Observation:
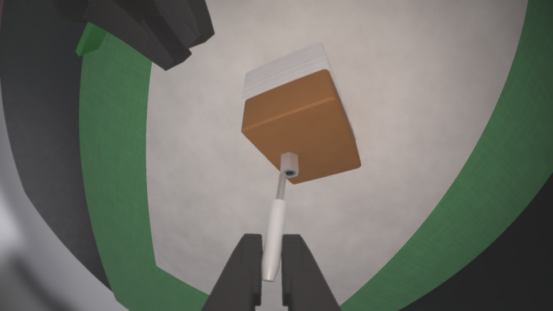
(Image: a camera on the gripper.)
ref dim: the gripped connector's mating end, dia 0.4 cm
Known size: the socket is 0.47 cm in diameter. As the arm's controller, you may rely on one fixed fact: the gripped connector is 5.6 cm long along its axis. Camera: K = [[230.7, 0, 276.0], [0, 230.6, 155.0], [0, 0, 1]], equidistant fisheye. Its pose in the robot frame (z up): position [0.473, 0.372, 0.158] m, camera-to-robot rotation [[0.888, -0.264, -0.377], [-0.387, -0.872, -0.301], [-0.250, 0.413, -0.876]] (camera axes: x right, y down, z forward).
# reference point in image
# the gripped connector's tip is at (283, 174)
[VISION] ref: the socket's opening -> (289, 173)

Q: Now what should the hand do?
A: Swing the gripped connector's tail end 7 degrees to the right and 7 degrees further from the camera, pivoting on its tip. Move the gripped connector 0.36 cm to the right and 0.48 cm further from the camera. Then slide it straight in.

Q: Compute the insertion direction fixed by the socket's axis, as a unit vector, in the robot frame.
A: [0.00, 0.54, -0.84]

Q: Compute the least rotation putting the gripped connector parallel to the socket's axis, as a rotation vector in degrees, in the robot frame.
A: [9, 3, 2]

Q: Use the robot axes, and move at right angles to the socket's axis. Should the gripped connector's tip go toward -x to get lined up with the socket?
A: No

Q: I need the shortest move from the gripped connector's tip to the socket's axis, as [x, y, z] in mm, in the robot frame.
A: [1.2, -4.9, -3.2]
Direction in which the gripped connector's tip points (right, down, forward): [0.12, -0.74, 0.66]
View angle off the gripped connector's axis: 53 degrees
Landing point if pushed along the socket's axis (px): (282, 168)
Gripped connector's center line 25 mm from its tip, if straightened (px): (283, 218)
